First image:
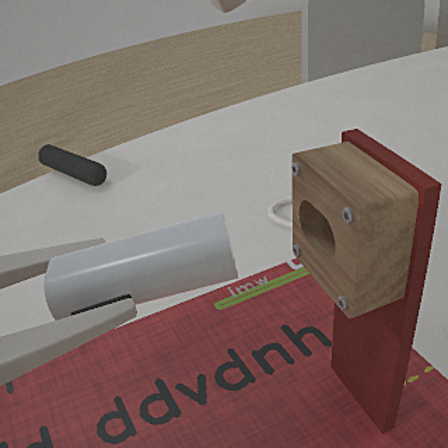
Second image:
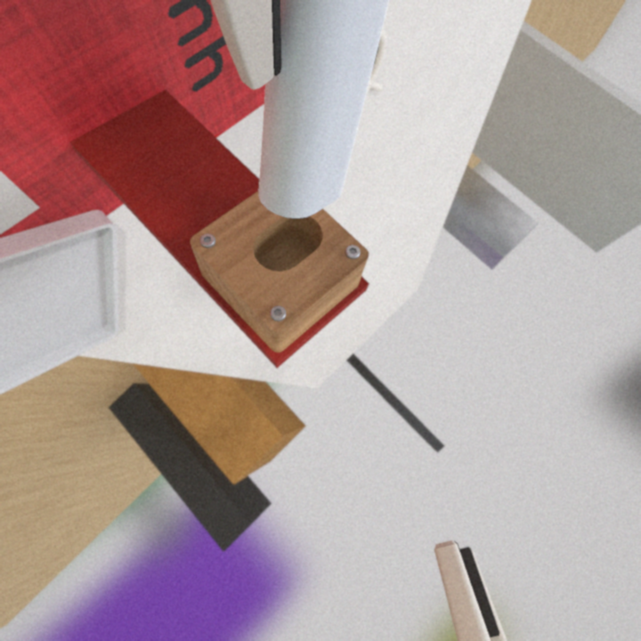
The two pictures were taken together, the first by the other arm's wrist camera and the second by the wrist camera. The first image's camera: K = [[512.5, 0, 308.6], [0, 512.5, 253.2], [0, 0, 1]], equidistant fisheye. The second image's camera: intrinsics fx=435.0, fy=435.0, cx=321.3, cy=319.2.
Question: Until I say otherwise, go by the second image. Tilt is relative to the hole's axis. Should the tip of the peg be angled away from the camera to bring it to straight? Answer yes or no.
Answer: yes
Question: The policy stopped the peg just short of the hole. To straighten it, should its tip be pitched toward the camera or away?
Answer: Its tip should be pitched away from the camera.
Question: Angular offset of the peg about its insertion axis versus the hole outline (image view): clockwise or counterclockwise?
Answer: counterclockwise
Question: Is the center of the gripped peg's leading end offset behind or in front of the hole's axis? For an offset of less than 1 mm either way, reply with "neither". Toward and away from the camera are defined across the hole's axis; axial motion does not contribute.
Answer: In front
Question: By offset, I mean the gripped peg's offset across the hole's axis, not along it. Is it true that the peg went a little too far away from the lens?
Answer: No
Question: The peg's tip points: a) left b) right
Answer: a
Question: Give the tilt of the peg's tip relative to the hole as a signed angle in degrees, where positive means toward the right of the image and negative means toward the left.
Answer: -4.5°
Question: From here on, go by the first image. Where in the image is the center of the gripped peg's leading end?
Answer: (230, 244)
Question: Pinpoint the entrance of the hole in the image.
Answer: (316, 230)
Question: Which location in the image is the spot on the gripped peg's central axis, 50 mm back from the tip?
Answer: (98, 278)
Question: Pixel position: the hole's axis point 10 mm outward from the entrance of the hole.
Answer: (293, 237)
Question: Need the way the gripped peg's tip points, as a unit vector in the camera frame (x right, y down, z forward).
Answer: [0.96, -0.25, 0.12]
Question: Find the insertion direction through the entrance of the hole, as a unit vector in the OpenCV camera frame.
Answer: [0.88, -0.28, 0.39]
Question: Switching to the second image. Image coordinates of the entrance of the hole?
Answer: (288, 241)
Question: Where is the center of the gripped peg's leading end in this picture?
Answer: (301, 190)
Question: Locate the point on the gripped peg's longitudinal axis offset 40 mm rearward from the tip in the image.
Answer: (324, 45)
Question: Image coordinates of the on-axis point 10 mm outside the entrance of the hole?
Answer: (288, 226)
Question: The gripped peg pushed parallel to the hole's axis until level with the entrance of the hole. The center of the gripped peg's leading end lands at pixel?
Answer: (297, 249)
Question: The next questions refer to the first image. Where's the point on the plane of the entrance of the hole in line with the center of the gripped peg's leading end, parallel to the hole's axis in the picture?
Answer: (316, 219)
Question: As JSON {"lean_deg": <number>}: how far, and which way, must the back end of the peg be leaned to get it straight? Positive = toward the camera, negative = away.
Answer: {"lean_deg": 15.9}
